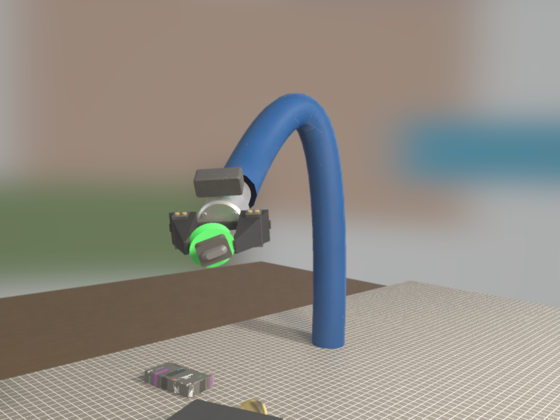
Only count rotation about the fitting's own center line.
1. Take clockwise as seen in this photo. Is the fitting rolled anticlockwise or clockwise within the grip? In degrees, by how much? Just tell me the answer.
16° anticlockwise

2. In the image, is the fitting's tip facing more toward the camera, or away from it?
toward

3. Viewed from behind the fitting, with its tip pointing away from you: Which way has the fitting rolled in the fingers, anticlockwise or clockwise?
clockwise
